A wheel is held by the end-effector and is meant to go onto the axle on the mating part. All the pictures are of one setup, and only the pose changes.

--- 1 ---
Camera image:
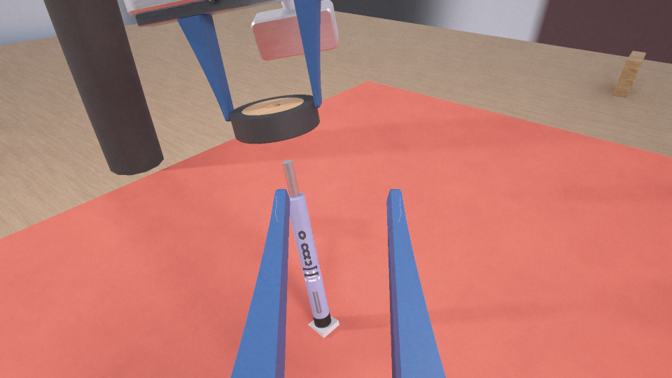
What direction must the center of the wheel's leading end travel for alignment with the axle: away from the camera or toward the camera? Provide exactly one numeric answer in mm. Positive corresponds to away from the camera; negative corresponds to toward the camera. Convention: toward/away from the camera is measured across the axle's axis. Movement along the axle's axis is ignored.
6.7
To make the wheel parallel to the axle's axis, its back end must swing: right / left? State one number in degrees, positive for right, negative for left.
0
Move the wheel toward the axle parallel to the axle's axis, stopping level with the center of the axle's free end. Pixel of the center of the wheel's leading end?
(286, 165)

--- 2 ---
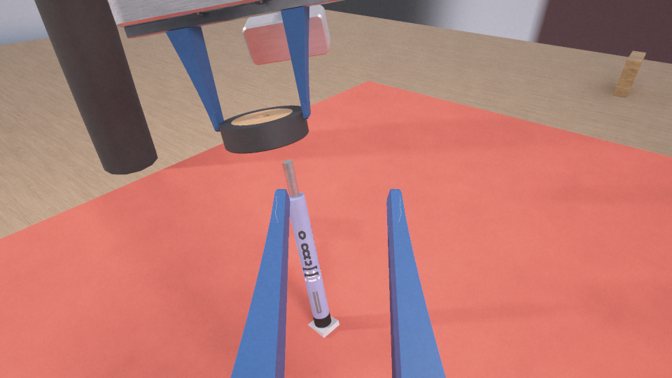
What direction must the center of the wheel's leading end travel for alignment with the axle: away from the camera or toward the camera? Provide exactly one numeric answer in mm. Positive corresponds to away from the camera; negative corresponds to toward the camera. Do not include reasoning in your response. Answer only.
5.7
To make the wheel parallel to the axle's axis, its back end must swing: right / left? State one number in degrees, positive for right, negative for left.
0
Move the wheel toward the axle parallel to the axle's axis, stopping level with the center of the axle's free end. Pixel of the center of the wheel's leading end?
(274, 167)
